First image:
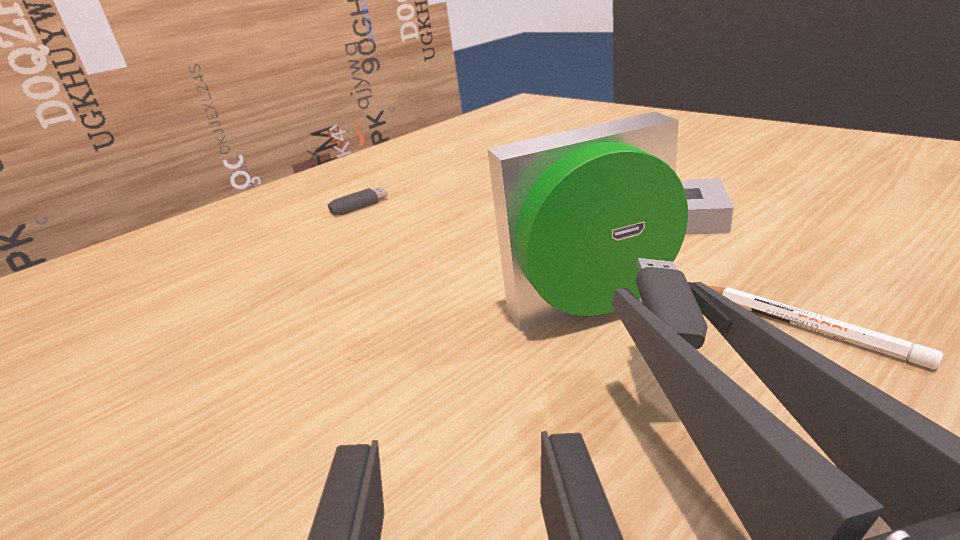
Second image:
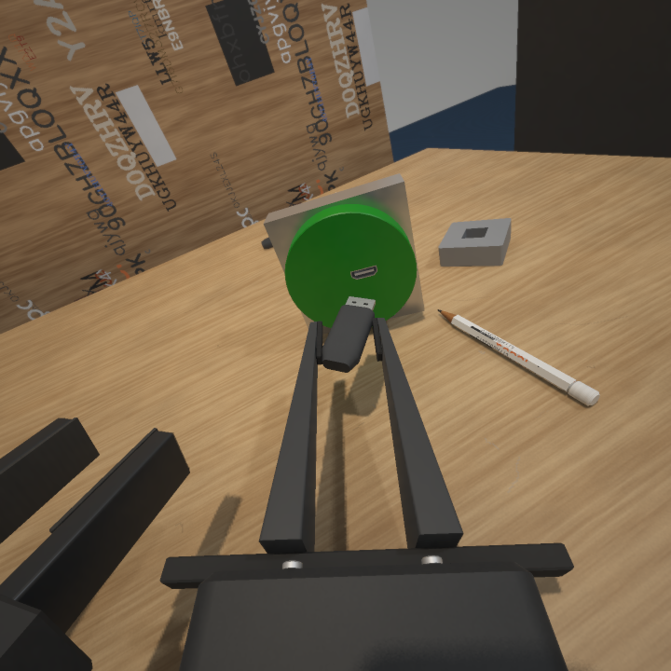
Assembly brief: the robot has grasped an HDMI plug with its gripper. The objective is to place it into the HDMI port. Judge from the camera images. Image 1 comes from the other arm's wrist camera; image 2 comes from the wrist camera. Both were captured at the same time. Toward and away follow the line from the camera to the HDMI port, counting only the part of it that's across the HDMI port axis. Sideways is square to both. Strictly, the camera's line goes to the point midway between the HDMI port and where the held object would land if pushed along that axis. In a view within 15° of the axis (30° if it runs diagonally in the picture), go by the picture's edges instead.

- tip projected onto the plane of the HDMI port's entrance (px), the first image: (621, 238)
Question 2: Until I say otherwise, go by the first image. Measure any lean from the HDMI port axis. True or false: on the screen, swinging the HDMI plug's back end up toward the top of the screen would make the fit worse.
False
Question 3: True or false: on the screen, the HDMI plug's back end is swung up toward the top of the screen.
False
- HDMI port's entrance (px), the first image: (628, 231)
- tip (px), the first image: (654, 264)
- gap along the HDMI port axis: 24.8 mm
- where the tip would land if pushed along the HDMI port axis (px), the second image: (360, 278)
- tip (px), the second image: (362, 301)
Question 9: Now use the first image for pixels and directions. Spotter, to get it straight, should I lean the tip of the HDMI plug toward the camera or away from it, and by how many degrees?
Toward the camera, 10.6°
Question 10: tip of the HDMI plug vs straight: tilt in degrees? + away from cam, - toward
+10.6°
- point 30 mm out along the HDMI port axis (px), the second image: (367, 300)
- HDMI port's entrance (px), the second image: (364, 273)
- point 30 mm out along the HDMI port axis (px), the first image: (669, 262)
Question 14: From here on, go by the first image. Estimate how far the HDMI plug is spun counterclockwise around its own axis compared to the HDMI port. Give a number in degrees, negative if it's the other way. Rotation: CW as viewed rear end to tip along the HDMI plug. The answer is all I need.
-12.4
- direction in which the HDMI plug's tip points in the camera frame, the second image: [0.31, -0.71, 0.63]
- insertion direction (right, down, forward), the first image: [-0.29, -0.45, 0.85]
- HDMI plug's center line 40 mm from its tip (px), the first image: (681, 332)
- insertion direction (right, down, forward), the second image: [0.01, -0.61, 0.79]
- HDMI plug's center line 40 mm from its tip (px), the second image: (339, 358)
